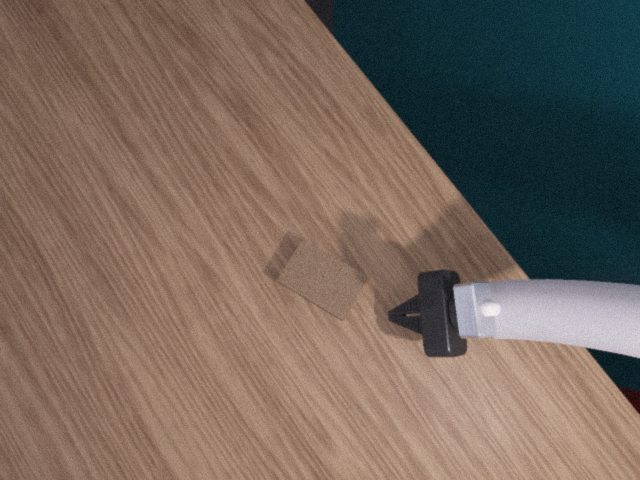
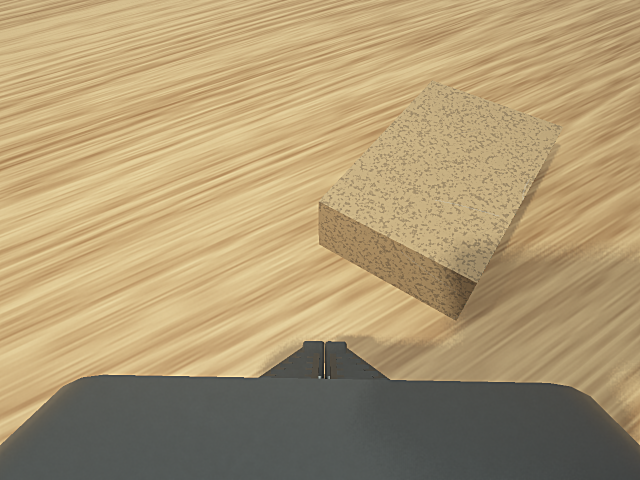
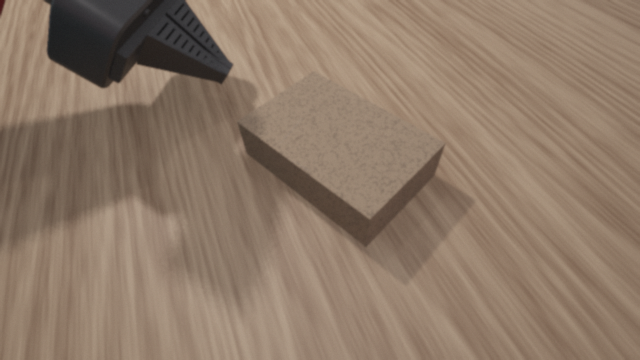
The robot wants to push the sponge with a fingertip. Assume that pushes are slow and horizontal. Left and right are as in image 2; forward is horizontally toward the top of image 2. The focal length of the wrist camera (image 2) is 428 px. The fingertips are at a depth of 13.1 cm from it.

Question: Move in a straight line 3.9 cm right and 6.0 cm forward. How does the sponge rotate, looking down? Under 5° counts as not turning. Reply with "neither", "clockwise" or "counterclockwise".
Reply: neither
